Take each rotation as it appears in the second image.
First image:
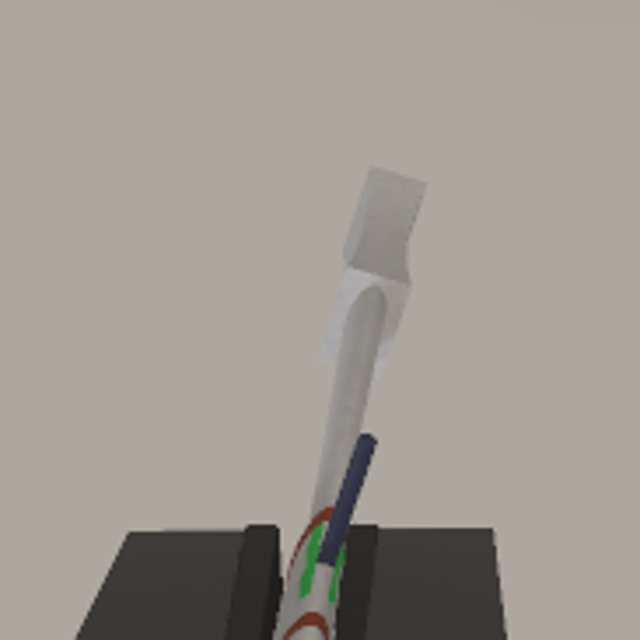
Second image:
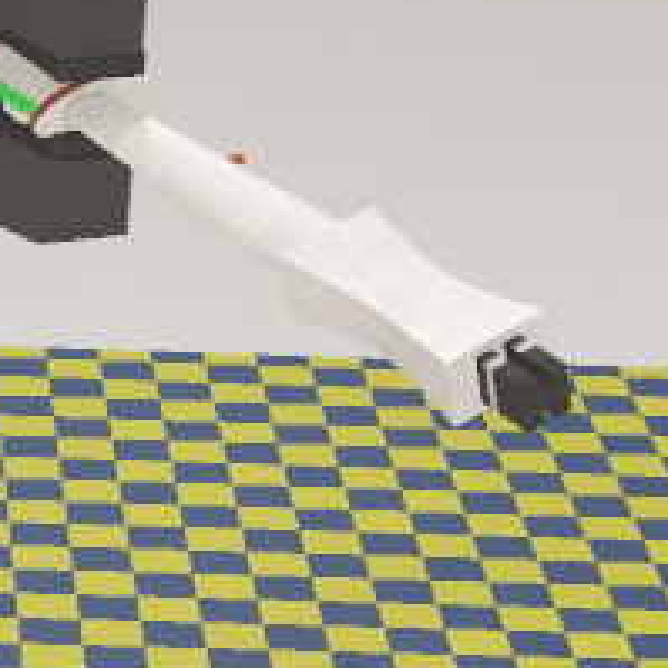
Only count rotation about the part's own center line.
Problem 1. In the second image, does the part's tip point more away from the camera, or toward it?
toward

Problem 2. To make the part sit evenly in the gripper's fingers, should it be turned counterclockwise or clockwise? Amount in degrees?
18 degrees clockwise
